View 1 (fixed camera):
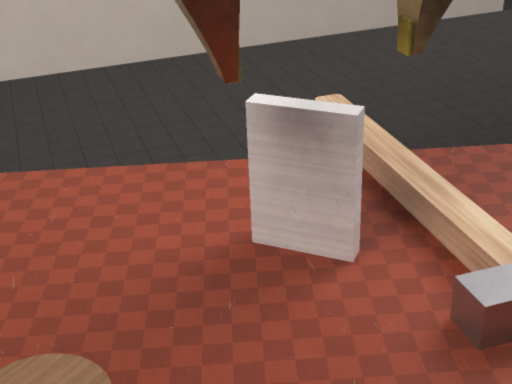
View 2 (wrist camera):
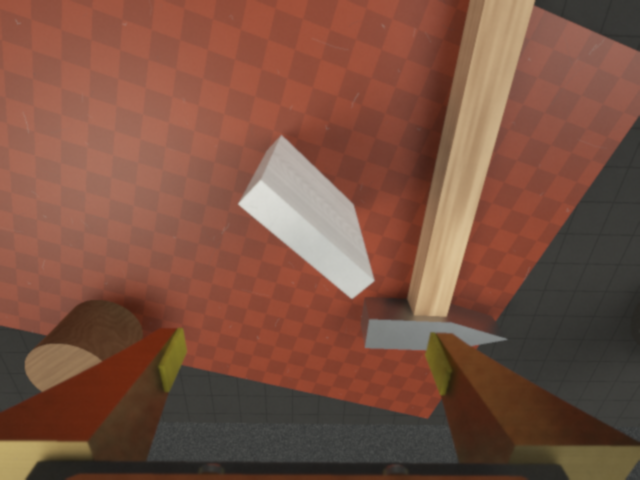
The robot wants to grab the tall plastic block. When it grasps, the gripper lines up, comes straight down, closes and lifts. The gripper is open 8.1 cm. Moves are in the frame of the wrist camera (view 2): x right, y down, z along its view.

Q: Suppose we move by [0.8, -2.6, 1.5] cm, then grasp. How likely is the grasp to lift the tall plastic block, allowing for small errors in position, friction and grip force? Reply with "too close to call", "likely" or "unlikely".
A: too close to call

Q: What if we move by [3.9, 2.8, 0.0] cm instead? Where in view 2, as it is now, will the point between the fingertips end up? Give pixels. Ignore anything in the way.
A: [422, 423]

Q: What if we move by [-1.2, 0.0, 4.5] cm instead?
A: [285, 313]

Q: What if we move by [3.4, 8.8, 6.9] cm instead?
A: [375, 470]

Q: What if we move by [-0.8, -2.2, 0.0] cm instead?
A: [283, 276]

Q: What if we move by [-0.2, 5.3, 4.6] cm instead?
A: [306, 426]

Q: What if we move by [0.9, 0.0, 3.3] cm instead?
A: [330, 319]

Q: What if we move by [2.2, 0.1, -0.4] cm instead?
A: [376, 347]
